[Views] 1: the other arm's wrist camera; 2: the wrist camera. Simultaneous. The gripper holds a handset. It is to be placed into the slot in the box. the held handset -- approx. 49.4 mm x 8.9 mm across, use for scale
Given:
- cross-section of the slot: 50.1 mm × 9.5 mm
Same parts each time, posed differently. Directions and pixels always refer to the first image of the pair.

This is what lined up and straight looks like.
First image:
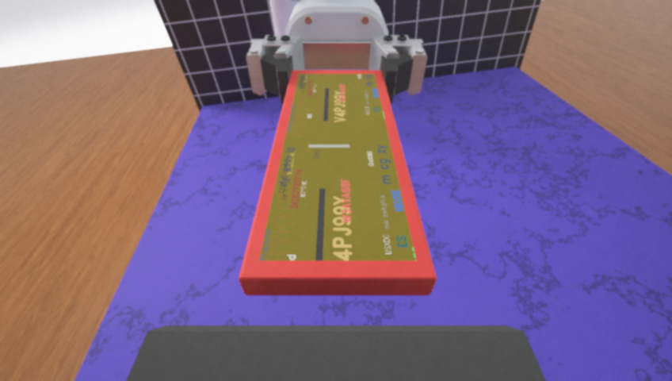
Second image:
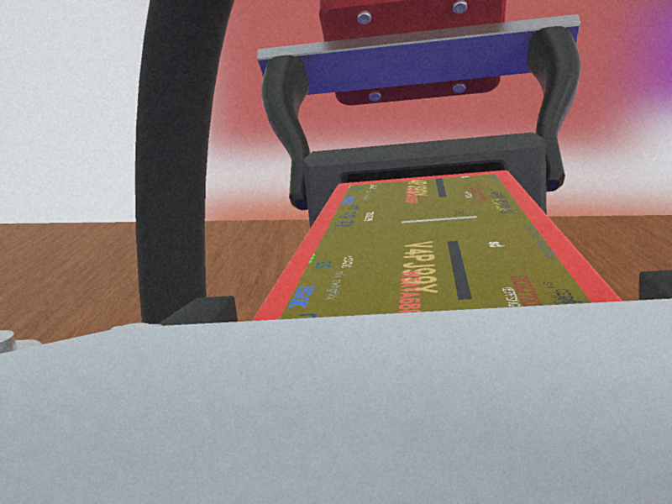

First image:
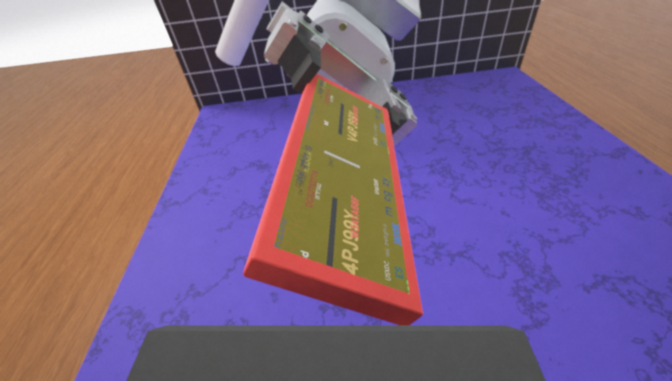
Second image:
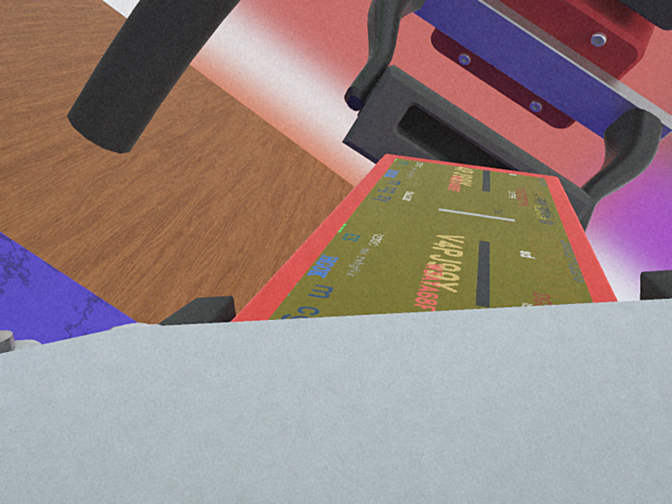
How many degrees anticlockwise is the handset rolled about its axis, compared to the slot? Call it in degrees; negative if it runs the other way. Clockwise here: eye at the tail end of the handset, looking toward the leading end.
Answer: 26
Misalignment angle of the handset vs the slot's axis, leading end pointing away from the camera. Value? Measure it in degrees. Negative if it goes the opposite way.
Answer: -3
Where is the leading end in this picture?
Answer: (337, 296)
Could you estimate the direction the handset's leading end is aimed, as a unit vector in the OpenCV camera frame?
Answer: [-0.05, 0.64, -0.77]

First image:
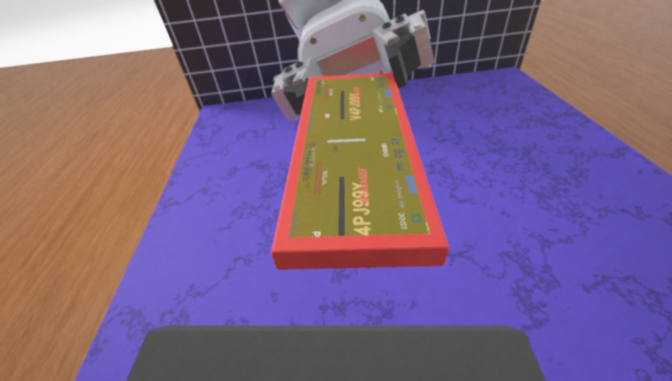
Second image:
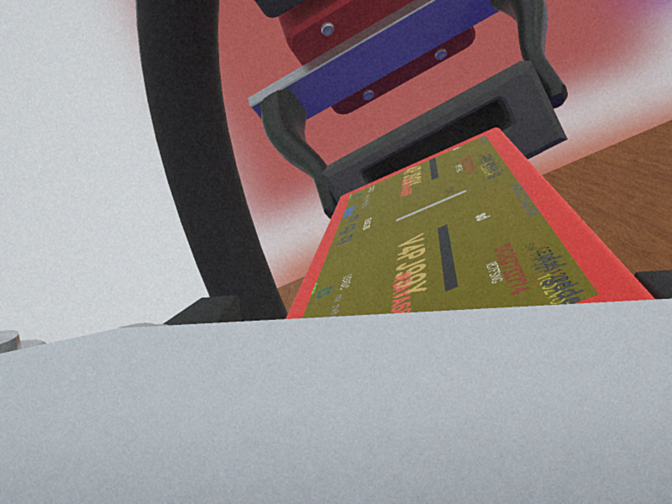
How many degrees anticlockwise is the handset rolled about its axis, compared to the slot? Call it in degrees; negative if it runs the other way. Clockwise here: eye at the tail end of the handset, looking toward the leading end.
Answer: -4
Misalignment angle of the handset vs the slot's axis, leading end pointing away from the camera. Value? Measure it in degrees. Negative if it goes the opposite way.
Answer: -2
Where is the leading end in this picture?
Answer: (359, 259)
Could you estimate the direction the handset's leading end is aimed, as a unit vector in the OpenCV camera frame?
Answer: [-0.02, 0.65, -0.76]

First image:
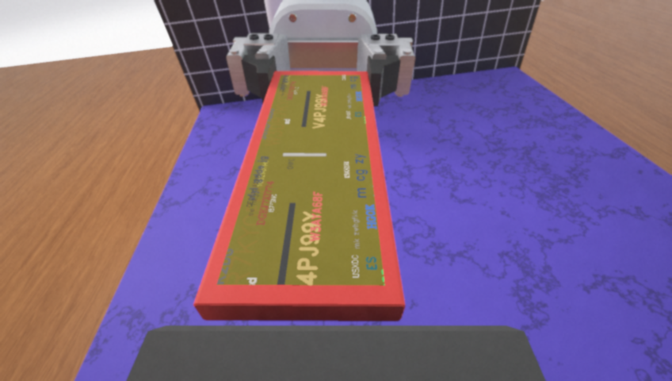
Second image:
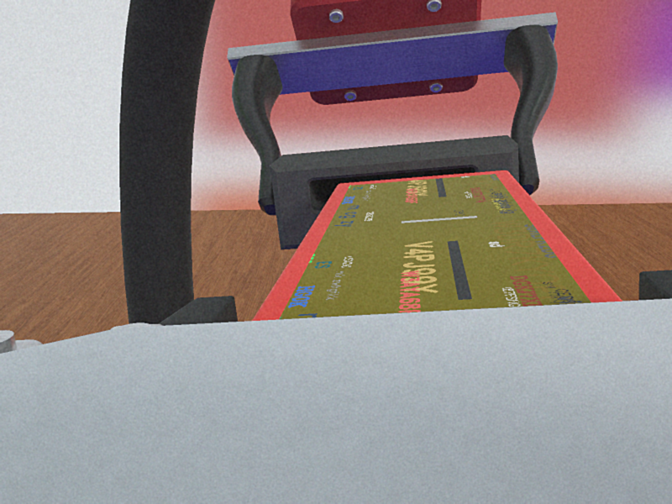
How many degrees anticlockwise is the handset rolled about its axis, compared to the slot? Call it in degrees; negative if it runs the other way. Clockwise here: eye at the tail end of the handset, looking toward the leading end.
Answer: 0
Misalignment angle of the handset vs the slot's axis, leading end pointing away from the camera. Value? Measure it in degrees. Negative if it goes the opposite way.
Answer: 1
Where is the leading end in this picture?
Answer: (300, 313)
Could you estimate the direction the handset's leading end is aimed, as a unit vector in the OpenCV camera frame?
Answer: [-0.01, 0.69, -0.72]

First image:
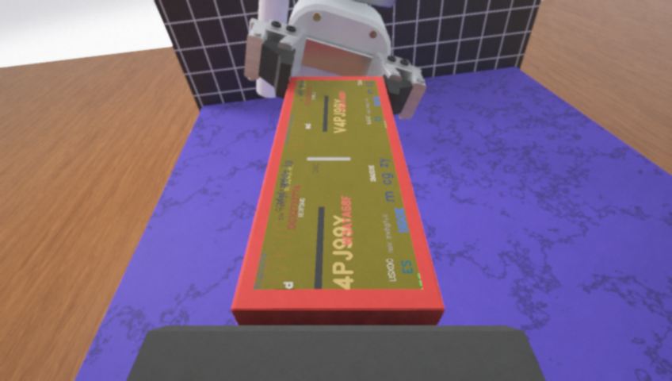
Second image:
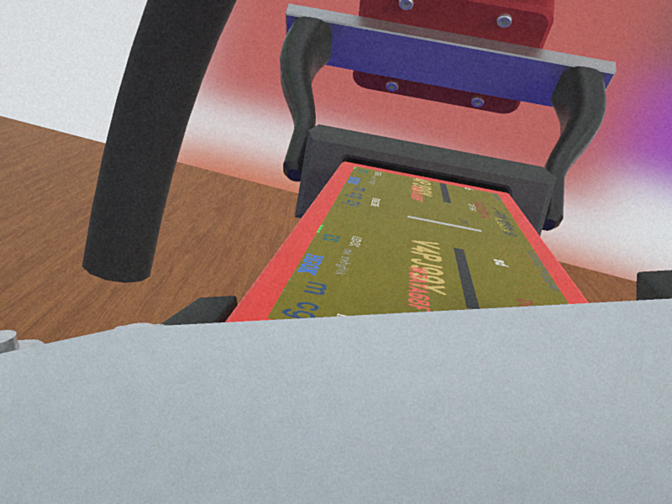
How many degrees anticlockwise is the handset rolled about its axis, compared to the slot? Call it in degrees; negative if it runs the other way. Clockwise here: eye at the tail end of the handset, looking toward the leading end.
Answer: 0
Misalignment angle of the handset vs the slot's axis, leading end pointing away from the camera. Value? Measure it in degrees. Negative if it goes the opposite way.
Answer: 0
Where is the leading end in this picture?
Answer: (337, 318)
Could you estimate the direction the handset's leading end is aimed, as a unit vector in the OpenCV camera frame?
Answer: [0.00, 0.68, -0.73]
